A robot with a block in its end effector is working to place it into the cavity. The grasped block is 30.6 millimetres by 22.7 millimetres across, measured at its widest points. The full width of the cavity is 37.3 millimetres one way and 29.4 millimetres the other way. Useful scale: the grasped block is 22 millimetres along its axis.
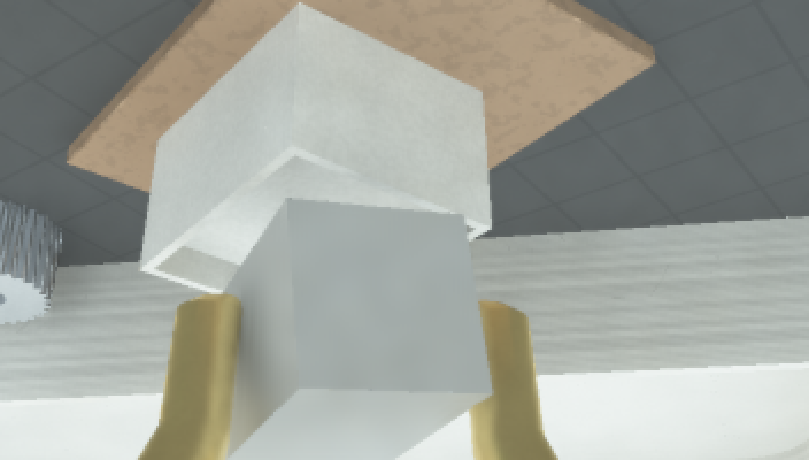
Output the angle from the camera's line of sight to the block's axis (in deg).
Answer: 66 deg
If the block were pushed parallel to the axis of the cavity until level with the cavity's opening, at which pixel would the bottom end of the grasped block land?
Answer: (334, 213)
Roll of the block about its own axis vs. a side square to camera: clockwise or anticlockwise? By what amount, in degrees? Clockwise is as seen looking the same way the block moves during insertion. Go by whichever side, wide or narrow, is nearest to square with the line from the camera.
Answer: Clockwise, 22 deg
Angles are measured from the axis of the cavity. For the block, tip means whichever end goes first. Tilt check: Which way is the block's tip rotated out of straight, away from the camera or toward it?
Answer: The tip is rotated 4° toward the camera.
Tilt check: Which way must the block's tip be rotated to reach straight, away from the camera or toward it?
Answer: The tip must be rotated 4° away from the camera.
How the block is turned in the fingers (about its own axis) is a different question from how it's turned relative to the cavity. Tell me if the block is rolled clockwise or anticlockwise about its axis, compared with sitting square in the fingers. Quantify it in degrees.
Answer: Clockwise, 19 deg
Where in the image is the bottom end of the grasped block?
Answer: (333, 260)
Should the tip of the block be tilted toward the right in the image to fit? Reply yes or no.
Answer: yes
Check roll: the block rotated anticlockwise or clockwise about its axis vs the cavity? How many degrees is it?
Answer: Anticlockwise, 15 deg
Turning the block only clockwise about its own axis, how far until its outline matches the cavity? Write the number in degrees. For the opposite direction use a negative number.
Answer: 15
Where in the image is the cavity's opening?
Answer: (308, 249)
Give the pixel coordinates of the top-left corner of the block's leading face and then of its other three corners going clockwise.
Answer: (286, 197), (464, 214), (370, 309), (217, 300)
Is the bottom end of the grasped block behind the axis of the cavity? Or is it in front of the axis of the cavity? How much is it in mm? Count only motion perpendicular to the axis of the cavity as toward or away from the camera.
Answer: In front, 10.2 mm
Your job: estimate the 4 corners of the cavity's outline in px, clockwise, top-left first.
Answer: (153, 269), (294, 155), (476, 229), (319, 322)
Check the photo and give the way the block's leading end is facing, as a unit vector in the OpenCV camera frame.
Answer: [-0.09, -0.87, 0.49]
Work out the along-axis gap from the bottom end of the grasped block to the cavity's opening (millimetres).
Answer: 7.0 mm
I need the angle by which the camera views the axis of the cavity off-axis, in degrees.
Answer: 61 deg
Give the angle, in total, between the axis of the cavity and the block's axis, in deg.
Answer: 7 deg
